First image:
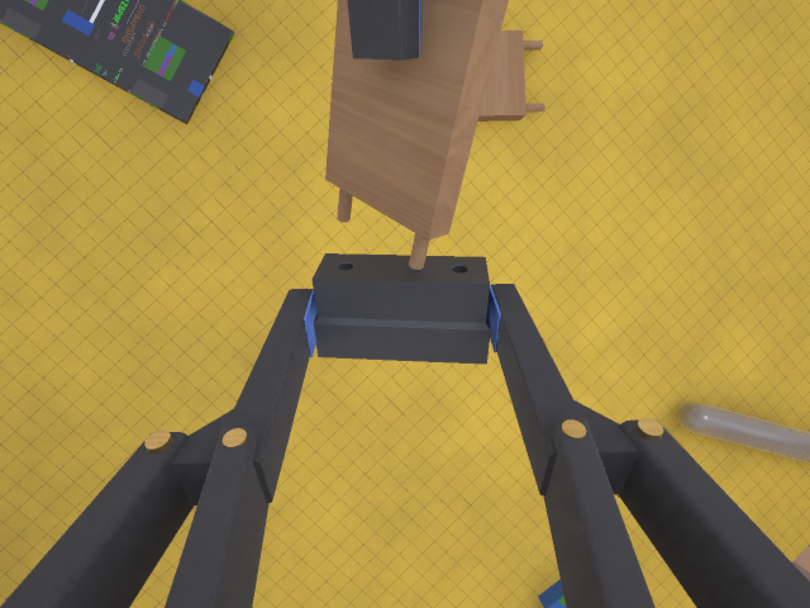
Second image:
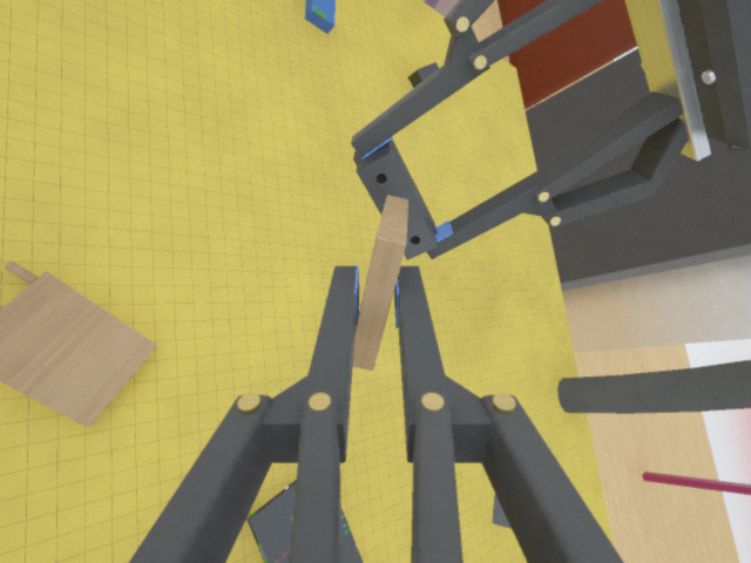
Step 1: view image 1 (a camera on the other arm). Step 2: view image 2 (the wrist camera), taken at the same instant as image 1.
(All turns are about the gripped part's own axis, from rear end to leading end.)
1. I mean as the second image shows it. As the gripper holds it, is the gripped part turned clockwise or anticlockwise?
clockwise

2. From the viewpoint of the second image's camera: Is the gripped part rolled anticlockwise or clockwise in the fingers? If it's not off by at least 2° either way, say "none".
clockwise
